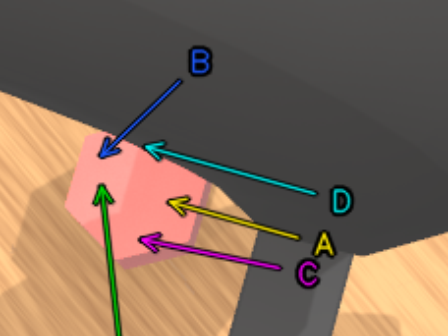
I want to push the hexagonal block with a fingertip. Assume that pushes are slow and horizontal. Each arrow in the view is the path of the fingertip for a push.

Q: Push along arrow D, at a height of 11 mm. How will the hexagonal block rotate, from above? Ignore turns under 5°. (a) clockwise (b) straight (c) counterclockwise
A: c
